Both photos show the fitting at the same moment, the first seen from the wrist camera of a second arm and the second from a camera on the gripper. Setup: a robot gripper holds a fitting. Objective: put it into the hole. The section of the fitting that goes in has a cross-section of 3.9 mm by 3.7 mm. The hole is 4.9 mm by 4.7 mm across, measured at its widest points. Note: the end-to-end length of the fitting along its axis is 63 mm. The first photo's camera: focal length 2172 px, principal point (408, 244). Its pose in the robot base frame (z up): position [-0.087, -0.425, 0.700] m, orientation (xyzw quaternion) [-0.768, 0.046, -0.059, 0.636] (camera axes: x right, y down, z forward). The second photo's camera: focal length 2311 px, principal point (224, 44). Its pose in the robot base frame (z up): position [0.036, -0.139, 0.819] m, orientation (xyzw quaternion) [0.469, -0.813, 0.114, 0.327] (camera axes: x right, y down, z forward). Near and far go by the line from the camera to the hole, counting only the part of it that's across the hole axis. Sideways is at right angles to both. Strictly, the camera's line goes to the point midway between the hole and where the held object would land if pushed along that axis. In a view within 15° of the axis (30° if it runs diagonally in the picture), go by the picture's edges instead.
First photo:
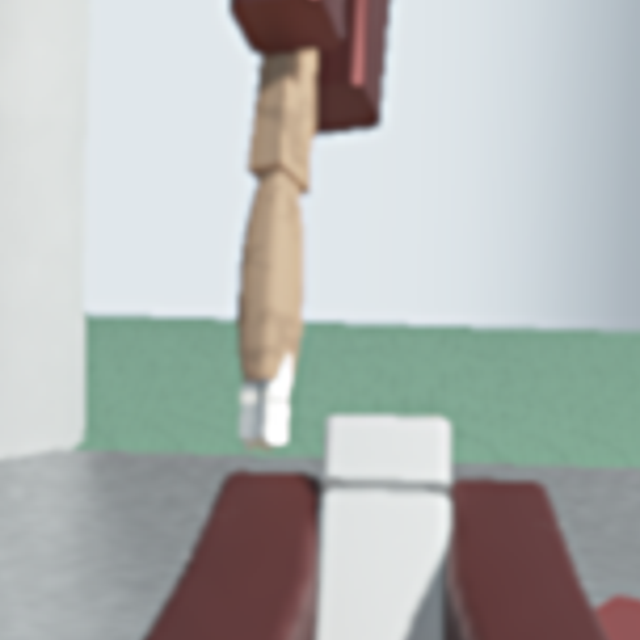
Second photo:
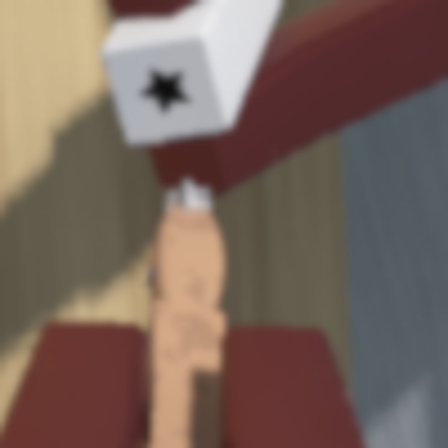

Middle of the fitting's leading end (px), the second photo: (188, 195)
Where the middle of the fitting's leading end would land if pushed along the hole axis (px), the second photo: (189, 192)
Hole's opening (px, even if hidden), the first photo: (386, 451)
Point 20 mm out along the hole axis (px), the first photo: (392, 277)
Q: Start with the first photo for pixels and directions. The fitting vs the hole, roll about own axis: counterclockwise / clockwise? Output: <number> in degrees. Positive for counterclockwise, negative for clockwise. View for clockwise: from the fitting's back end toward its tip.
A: -26.6
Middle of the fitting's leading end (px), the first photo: (260, 443)
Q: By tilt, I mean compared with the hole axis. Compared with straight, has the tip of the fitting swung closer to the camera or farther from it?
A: farther
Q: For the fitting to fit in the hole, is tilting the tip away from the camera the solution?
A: No
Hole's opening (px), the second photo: (165, 90)
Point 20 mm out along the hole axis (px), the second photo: (120, 182)
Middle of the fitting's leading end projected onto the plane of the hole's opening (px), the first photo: (260, 450)
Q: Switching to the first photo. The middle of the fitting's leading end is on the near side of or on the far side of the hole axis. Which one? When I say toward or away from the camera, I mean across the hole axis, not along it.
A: Far side
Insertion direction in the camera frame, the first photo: [-0.02, 0.76, -0.65]
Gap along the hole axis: 1 mm
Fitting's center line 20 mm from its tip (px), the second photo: (185, 288)
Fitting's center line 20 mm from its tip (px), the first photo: (274, 248)
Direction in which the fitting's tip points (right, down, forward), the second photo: [0.00, -0.35, 0.94]
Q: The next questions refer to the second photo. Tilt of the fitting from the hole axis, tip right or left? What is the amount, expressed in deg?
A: 8.4 deg left
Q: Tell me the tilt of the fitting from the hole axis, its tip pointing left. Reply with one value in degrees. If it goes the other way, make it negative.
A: 8.4
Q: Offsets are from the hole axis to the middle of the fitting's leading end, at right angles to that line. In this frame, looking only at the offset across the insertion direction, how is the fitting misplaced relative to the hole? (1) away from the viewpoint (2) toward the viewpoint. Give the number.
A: 1
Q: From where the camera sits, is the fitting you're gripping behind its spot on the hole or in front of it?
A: Behind
